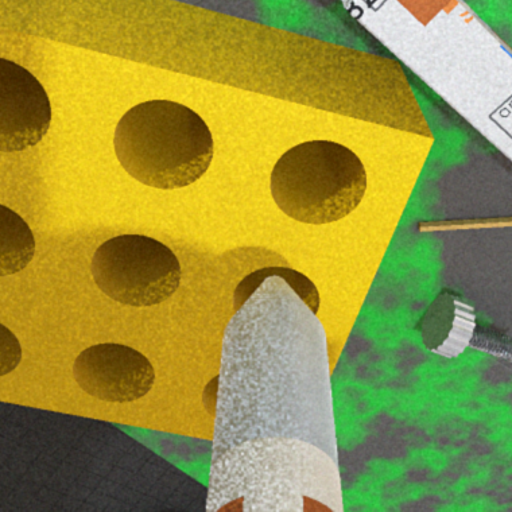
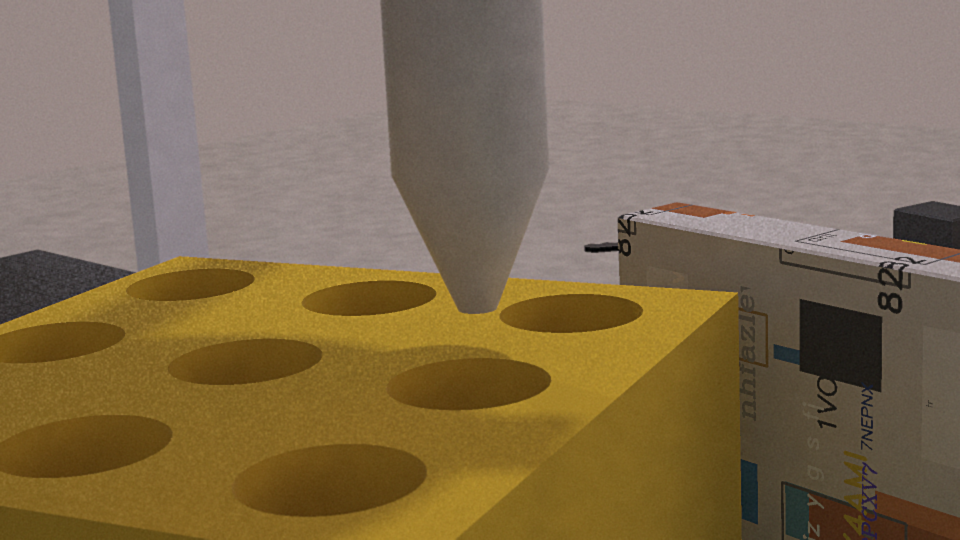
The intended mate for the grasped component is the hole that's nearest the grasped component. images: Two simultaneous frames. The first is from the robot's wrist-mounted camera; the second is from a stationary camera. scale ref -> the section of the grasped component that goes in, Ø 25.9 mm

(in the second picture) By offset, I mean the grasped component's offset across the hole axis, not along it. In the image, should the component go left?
Yes
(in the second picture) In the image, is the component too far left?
No
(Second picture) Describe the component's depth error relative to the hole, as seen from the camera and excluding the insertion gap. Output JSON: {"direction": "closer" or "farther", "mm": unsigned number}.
{"direction": "farther", "mm": 12.9}
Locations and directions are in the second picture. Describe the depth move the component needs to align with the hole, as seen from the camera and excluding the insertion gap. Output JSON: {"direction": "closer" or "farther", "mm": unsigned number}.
{"direction": "closer", "mm": 12.9}
